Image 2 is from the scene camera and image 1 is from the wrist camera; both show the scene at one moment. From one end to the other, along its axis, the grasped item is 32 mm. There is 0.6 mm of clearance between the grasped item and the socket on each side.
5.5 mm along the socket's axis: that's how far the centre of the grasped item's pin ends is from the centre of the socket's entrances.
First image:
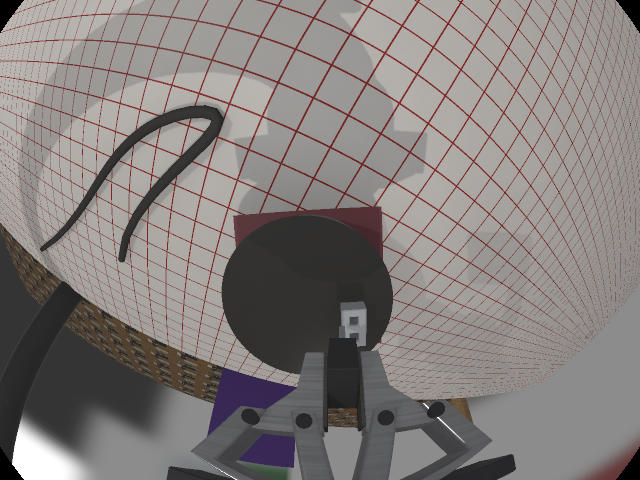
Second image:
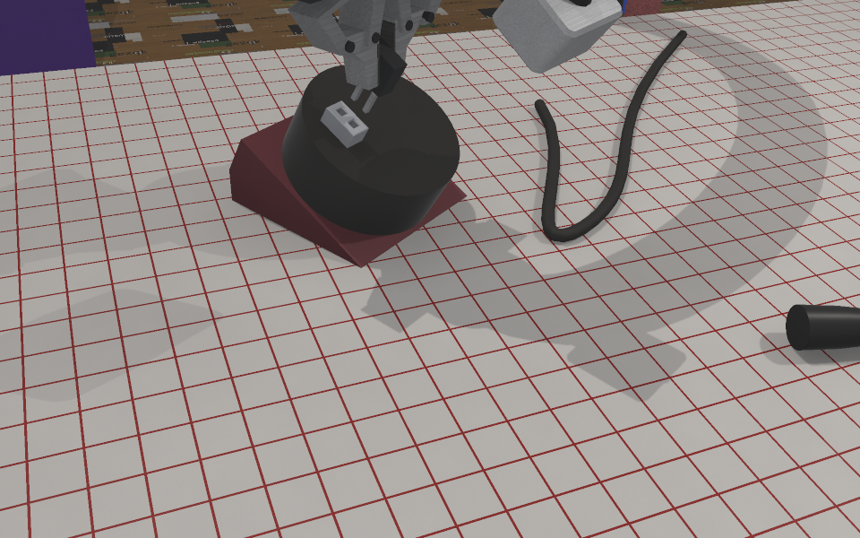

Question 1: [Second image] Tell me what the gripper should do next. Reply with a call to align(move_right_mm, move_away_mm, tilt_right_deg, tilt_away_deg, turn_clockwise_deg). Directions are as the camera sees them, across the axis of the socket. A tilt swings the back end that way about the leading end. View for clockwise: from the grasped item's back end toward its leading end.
align(-2.1, -5.2, -1, -2, -2)
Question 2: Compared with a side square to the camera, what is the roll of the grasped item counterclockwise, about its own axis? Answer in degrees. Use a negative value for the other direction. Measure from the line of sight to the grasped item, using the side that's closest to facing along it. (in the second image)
-26
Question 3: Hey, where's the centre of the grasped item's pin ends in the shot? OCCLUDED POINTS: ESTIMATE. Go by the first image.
[341, 337]
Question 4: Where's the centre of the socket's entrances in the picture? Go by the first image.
[354, 329]
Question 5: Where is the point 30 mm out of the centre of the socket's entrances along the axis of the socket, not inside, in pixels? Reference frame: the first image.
[363, 372]
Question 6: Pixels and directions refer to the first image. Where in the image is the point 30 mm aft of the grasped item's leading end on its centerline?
[342, 385]
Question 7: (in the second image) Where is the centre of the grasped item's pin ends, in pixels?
[359, 104]
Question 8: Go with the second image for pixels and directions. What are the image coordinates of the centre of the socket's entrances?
[347, 117]
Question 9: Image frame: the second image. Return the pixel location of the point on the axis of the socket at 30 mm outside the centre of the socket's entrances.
[371, 70]
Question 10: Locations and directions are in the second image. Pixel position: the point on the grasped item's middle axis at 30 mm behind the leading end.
[386, 56]
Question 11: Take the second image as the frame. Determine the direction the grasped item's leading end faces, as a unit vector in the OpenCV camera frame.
[-0.43, 0.55, 0.71]
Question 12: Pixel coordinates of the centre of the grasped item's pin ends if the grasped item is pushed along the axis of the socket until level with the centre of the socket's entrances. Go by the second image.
[355, 112]
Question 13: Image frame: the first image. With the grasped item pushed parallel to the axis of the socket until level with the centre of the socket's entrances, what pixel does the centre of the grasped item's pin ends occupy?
[341, 330]
